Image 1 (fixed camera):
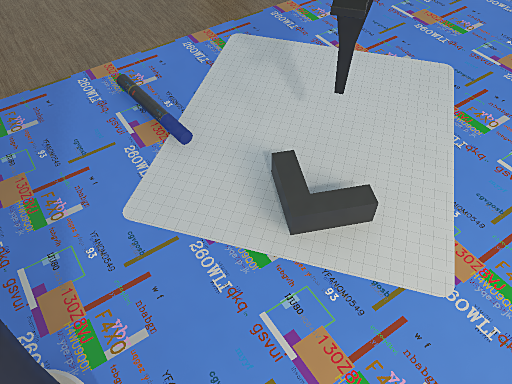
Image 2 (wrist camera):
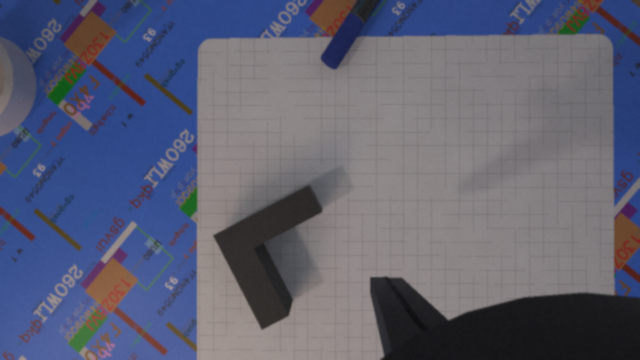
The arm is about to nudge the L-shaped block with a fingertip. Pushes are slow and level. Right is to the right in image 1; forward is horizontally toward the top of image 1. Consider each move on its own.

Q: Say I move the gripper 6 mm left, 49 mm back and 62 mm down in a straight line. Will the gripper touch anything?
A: No

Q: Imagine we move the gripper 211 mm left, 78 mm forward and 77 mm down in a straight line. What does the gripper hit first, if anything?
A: The marker

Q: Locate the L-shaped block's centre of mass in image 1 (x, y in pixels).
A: [312, 197]
